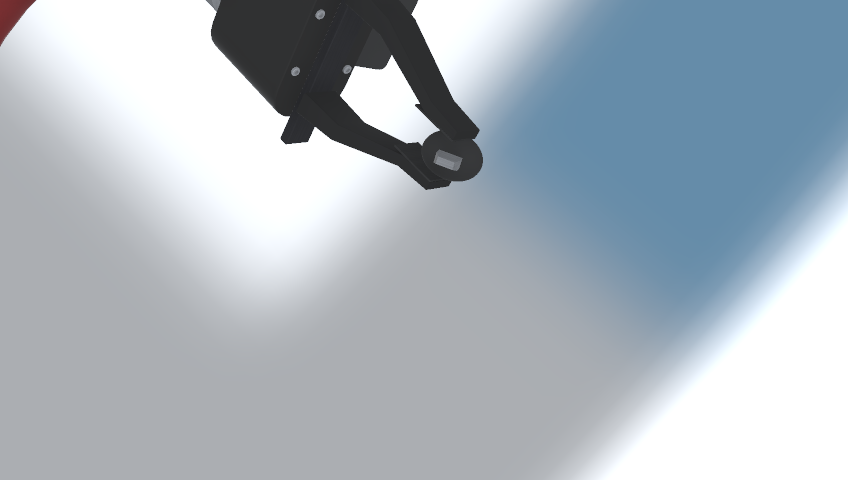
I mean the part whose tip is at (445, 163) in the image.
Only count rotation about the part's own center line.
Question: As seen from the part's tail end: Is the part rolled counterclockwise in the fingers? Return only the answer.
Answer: No

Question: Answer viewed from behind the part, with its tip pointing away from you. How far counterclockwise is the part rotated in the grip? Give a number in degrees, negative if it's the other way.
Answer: -11

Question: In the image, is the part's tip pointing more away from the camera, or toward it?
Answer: Toward

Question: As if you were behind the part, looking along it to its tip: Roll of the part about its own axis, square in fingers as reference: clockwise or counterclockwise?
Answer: Clockwise
